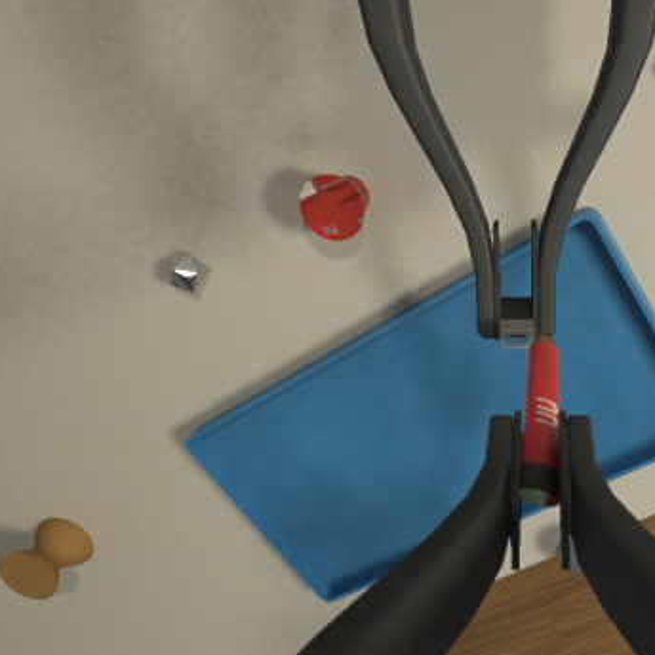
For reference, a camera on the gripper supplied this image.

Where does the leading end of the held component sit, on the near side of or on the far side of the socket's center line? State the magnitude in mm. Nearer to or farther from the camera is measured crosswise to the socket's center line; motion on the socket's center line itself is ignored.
1.7 mm to the near side
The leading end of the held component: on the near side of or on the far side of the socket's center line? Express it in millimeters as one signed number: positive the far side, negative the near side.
-1.7
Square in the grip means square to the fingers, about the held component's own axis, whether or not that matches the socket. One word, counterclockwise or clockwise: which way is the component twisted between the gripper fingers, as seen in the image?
clockwise
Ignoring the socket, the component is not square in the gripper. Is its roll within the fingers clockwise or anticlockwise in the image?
Clockwise
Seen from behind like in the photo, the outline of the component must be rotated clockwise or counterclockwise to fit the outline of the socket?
counterclockwise
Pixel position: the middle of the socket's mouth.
(516, 340)
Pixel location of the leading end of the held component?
(545, 339)
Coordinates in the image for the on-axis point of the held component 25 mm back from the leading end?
(543, 384)
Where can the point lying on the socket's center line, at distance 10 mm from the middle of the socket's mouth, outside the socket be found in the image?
(517, 357)
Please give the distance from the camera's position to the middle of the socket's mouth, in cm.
20.2 cm
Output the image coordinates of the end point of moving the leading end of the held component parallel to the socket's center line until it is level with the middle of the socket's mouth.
(544, 332)
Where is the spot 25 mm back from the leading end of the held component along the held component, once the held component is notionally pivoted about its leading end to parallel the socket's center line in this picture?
(549, 386)
